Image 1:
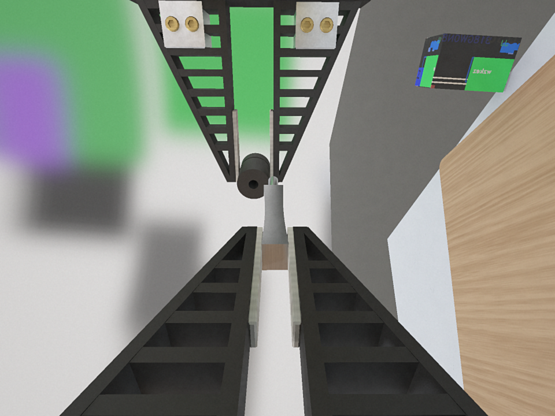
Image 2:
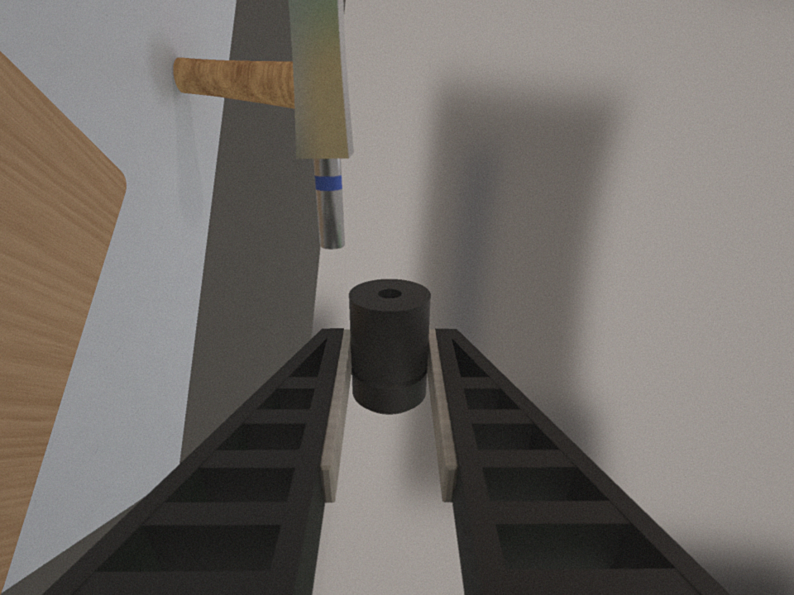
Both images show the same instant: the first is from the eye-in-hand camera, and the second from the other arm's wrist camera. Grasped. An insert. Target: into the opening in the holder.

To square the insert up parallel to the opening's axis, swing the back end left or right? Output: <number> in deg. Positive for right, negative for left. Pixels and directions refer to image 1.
-1
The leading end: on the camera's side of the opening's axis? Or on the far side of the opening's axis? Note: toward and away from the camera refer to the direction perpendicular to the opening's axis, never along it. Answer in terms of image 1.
camera's side
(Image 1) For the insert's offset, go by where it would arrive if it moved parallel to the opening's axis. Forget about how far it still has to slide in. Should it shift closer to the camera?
No
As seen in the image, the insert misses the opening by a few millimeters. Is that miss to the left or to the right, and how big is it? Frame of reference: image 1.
To the right, 8.9 mm
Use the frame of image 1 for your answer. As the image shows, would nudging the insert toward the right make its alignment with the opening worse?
Yes
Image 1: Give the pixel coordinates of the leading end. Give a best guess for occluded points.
[273, 180]
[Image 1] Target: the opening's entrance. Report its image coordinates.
[253, 184]
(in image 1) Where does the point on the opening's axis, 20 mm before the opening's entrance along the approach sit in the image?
[250, 204]
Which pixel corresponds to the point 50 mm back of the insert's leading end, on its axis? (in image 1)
[274, 251]
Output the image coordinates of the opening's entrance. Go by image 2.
[389, 293]
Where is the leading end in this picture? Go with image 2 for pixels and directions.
[332, 245]
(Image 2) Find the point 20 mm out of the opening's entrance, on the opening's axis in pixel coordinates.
[390, 189]
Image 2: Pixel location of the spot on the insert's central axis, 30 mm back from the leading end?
[319, 38]
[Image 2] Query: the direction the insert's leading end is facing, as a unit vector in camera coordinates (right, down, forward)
[0.00, 0.92, 0.40]
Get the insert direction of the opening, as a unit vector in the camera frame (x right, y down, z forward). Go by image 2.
[-0.01, 0.92, 0.40]
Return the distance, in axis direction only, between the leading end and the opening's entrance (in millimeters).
11.9 mm
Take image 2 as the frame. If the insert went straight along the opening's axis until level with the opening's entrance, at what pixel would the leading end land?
[335, 310]
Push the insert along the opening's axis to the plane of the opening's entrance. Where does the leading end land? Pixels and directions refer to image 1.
[273, 169]
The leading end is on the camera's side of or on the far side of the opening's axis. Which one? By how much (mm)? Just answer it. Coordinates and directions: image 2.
camera's side, 6.9 mm
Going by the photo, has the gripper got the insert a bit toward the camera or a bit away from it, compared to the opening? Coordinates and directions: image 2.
A bit toward the camera, 6.9 mm.
